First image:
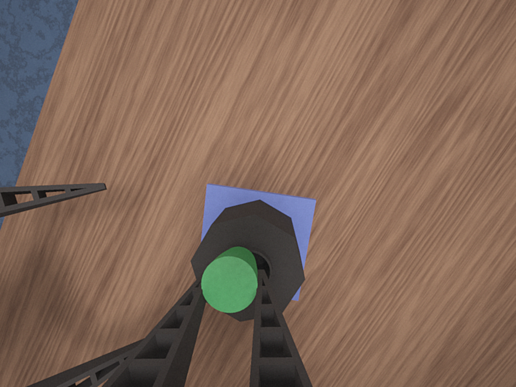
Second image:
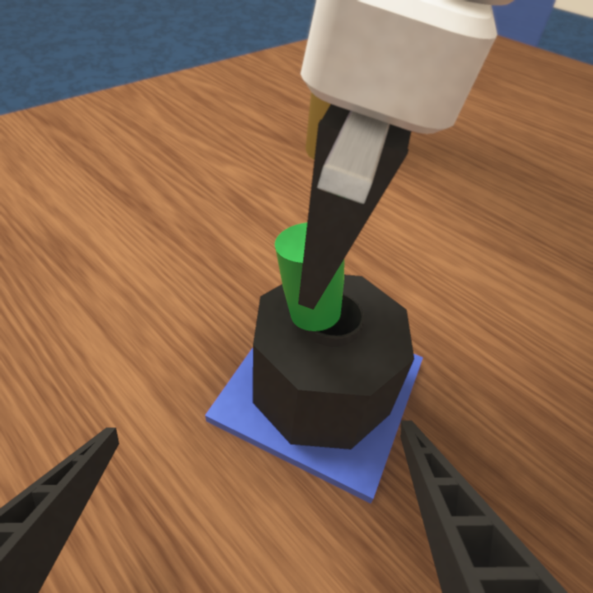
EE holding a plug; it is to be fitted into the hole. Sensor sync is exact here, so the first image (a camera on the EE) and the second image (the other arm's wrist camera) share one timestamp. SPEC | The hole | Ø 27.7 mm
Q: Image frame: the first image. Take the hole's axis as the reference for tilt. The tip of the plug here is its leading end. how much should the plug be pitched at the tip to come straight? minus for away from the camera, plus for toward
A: +10°

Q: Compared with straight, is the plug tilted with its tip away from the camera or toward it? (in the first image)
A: It's tilted with its tip away from the camera.

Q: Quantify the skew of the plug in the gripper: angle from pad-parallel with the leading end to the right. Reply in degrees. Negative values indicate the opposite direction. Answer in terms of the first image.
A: 0

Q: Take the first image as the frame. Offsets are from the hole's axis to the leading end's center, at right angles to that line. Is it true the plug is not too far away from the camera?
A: Yes

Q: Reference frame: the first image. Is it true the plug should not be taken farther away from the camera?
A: No

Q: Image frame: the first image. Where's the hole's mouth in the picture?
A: [249, 271]

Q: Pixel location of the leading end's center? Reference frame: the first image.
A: [238, 264]

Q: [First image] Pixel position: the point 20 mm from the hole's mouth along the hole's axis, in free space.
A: [245, 286]

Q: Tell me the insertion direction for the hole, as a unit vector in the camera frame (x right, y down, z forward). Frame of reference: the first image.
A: [0.07, -0.18, 0.98]

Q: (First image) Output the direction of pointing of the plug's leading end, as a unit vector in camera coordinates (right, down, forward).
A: [0.04, 0.00, 1.00]

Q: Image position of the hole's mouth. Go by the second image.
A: [332, 313]

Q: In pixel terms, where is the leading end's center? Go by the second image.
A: [315, 313]

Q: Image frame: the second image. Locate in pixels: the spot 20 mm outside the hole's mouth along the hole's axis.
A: [338, 283]

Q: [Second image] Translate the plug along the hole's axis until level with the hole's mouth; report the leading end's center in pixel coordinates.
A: [314, 319]

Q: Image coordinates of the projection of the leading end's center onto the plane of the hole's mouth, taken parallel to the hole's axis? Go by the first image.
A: [239, 261]
